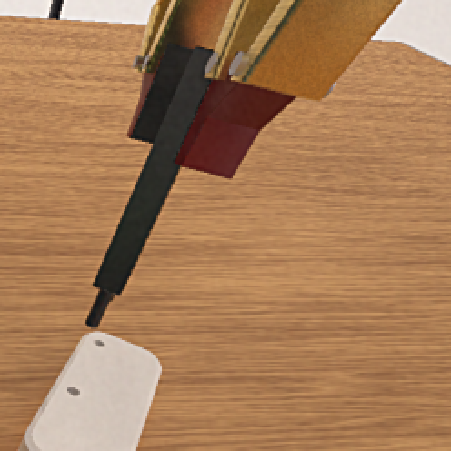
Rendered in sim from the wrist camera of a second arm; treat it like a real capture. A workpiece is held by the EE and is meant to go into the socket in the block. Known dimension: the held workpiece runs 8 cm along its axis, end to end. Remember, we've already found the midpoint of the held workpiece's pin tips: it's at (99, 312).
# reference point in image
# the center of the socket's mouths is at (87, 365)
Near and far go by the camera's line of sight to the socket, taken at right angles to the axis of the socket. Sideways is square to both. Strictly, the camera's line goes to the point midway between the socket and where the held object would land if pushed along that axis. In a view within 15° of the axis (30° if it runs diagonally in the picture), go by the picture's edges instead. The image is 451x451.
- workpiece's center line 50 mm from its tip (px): (162, 171)
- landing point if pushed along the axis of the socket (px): (74, 367)
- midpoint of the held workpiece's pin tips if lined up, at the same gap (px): (113, 311)
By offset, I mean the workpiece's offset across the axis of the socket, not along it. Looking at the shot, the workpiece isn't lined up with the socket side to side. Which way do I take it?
Right
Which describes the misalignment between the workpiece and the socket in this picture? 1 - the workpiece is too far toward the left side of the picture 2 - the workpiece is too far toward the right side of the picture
1
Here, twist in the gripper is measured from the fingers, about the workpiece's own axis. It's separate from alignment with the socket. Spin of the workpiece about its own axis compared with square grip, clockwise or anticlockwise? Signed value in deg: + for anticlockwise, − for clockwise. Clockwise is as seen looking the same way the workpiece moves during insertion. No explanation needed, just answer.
-20
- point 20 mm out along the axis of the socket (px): (106, 325)
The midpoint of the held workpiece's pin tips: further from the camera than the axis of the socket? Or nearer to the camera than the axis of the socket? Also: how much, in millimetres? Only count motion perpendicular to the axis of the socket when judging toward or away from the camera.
nearer, 5 mm
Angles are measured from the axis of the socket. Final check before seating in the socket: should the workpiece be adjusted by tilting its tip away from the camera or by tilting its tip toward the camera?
It should be adjusted by tilting its tip 12° away from the camera.
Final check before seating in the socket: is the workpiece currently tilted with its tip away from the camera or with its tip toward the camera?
It is tilted with its tip 12° toward the camera.
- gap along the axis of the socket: 26 mm
